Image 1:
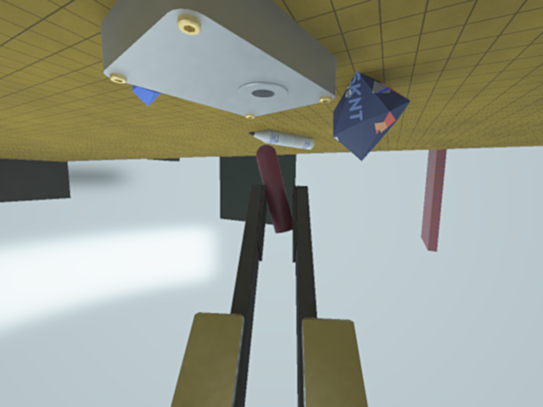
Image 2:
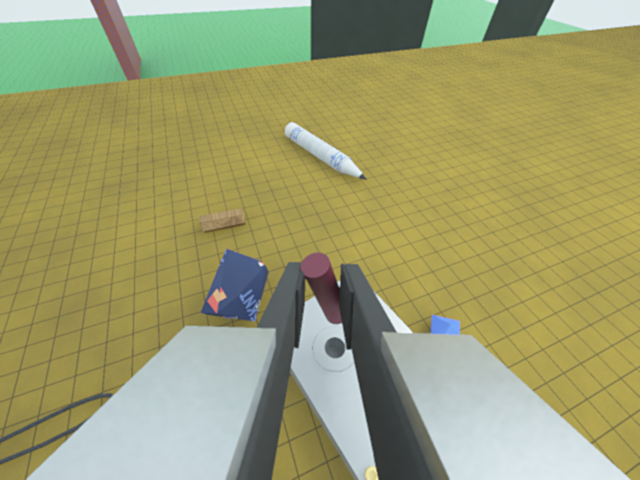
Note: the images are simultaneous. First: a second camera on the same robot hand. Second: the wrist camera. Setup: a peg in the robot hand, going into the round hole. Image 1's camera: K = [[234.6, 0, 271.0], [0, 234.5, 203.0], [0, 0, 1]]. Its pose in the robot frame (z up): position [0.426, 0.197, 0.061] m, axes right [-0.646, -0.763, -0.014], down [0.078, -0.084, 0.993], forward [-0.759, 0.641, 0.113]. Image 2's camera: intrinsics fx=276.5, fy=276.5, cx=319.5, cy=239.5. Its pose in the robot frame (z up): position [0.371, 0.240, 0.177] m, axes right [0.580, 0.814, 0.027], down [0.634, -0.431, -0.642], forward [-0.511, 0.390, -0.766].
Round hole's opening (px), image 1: (263, 93)
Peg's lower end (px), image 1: (263, 145)
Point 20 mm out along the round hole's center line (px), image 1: (262, 134)
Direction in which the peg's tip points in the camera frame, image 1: [-0.24, -0.97, -0.08]
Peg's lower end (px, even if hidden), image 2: (338, 317)
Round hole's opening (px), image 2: (335, 347)
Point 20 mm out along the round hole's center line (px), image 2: (337, 333)
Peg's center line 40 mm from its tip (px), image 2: (320, 276)
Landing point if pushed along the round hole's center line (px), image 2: (334, 335)
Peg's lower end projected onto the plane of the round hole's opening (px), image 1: (264, 98)
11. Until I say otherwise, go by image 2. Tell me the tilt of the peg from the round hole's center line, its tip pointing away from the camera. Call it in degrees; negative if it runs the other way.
4
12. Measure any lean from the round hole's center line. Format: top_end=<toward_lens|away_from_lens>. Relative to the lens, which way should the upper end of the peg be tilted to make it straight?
top_end=away_from_lens
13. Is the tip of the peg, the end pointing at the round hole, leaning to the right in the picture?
Yes
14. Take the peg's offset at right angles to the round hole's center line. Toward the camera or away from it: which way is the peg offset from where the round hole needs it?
Away
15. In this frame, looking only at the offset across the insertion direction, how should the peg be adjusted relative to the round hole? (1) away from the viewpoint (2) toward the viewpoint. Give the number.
2
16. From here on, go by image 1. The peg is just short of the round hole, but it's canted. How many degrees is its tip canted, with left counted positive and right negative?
+14°
